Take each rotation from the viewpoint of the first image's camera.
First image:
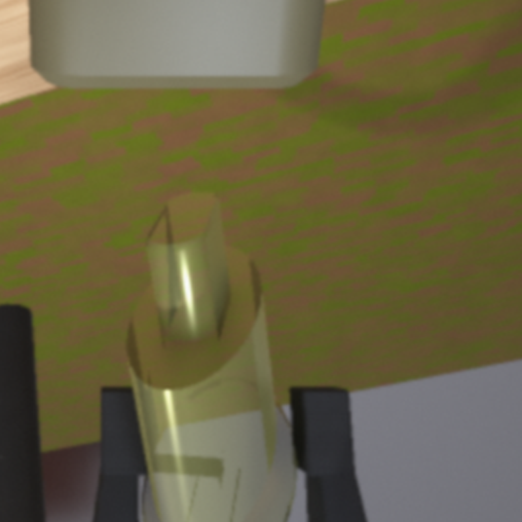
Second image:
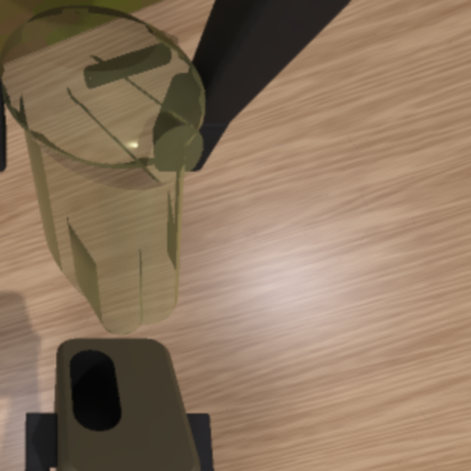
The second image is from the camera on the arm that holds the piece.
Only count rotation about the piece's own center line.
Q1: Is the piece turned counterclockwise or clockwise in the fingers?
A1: Clockwise

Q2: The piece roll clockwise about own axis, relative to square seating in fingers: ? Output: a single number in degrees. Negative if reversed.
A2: 18
